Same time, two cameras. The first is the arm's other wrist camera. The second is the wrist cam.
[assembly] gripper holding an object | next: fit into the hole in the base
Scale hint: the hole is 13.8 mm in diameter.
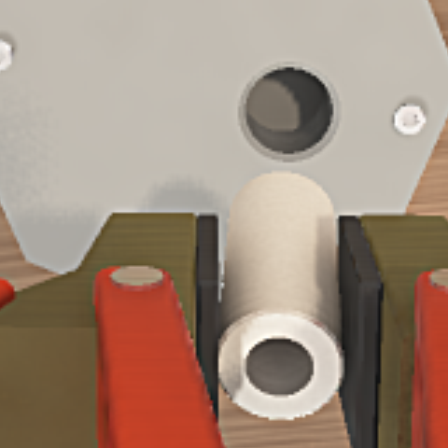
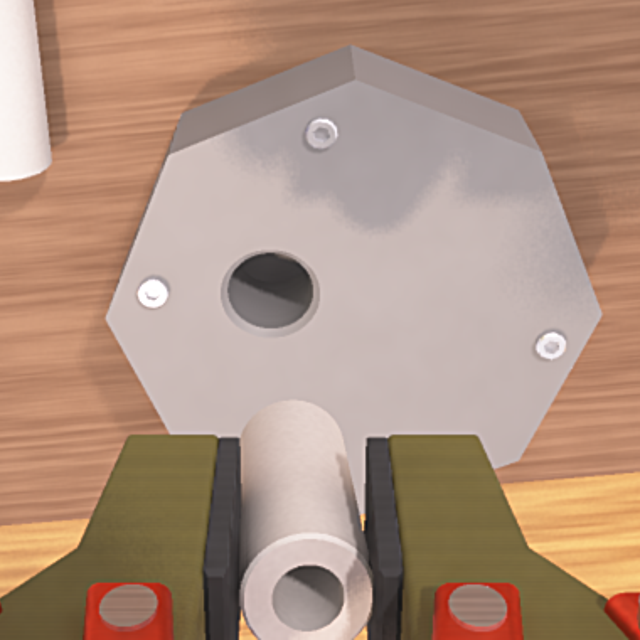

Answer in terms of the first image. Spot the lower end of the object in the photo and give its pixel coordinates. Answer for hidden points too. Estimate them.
(281, 219)
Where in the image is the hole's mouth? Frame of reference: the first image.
(289, 112)
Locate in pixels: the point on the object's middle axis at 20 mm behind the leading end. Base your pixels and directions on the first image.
(280, 310)
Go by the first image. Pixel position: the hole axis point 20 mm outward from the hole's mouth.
(298, 143)
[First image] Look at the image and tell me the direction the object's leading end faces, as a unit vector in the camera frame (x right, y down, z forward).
[0.07, -0.33, 0.94]
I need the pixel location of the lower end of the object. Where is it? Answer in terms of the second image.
(291, 450)
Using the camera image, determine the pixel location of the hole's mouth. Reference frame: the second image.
(270, 294)
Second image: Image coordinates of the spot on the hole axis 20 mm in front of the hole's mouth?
(266, 363)
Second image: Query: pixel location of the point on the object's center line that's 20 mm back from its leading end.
(301, 539)
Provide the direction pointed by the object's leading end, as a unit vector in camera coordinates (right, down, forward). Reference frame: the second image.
[-0.06, -0.17, 0.98]
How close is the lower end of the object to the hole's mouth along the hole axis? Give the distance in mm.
44.2 mm
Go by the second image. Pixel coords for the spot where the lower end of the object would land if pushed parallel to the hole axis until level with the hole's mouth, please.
(294, 275)
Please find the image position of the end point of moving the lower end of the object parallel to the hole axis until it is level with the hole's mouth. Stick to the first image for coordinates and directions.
(264, 134)
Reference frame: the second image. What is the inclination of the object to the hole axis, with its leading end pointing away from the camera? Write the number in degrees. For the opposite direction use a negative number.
11
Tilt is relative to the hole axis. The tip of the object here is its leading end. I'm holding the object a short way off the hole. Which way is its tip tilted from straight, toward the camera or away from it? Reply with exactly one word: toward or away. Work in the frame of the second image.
away
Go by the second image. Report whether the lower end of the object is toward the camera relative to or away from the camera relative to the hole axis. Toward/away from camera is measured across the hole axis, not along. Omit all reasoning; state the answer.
toward
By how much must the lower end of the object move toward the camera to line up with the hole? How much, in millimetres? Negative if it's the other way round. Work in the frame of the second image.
-3.7
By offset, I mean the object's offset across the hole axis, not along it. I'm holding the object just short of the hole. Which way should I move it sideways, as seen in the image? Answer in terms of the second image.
Left.
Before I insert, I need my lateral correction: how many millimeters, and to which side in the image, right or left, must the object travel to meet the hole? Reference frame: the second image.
3.7 mm, left
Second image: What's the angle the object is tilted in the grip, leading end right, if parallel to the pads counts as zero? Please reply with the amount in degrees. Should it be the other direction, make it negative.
-4
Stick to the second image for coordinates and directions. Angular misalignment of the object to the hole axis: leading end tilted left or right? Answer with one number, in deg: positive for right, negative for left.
-3
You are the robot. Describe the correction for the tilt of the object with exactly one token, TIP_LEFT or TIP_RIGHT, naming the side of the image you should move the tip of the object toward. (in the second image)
TIP_RIGHT
